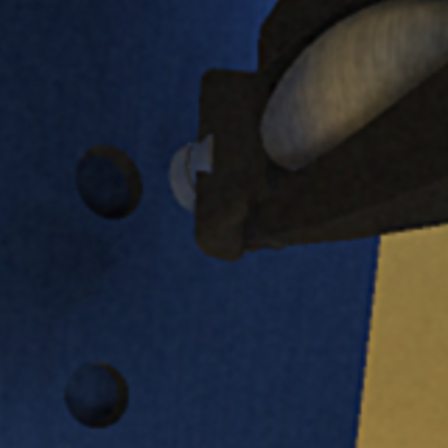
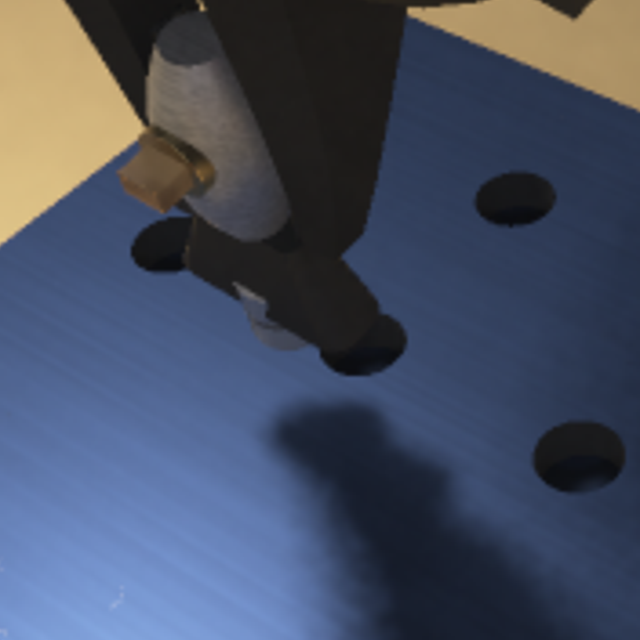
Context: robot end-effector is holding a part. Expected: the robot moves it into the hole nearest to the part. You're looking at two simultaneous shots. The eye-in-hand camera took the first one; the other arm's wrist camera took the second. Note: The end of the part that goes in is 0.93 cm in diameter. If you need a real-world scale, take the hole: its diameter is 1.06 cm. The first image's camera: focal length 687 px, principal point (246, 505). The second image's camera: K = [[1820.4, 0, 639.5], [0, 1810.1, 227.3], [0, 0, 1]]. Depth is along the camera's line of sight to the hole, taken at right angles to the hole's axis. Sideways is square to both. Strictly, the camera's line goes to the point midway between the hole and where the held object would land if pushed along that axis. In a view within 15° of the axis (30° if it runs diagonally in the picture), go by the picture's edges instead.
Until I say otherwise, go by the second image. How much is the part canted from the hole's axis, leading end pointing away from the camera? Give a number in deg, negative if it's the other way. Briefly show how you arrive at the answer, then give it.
Leading end at (292, 318)
30 mm back along its center line: (233, 150)
If it were straight, that would be at (242, 117)
The difference has a component of 27.8 px towards the camera
At about 6.27 px/mm, that's 27.8 / 6.27 = 4.4 mm
Its back end leans asin(4.4 / 30) = 8° that way, so its leading end points away from the camera
Final answer: 8

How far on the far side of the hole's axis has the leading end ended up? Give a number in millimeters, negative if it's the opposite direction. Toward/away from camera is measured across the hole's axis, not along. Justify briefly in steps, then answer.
The second image: leading end at (292, 318), hole at (363, 343)
The first image: leading end at (196, 181), hole at (109, 182)
Let g be the gap along the axis, d the offset away from the second image's camera, and s the offset to the right in the second image
s ≈ -7.2 mm
In the second image it looks 4.5 mm out along the axis: 0.69 g + 0.72 d + 0.02 s = 4.5
In the first image it looks 10.5 mm out along the axis: 0.38 g - 0.91 d - 0.14 s = 10.5
Solving: g = 12.3 mm, d = -5.3 mm
Final answer: -5.3
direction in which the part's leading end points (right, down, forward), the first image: [-0.60, -0.09, 0.79]
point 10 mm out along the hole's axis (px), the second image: (350, 286)
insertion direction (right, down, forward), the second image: [0.04, 0.72, 0.69]
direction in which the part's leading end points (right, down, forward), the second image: [0.04, 0.60, 0.80]
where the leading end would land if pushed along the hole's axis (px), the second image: (310, 389)
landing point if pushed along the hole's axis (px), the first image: (163, 198)
